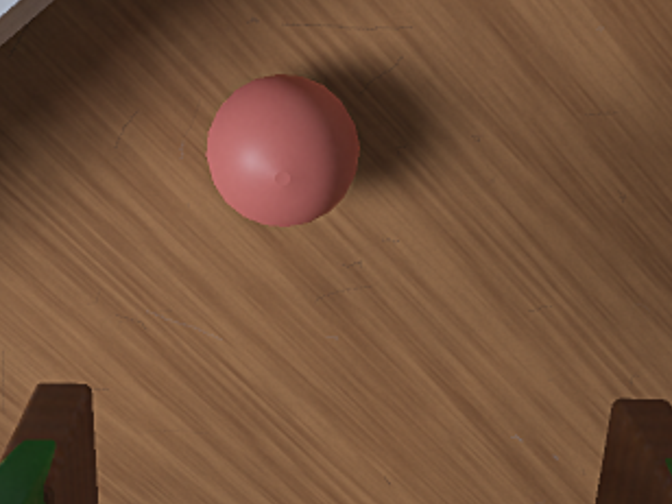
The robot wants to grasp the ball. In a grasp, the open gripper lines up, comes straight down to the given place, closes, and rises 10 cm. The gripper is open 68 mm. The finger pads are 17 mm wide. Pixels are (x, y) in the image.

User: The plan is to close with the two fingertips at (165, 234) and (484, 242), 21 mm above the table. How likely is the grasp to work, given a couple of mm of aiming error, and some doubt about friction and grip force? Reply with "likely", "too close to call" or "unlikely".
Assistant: unlikely
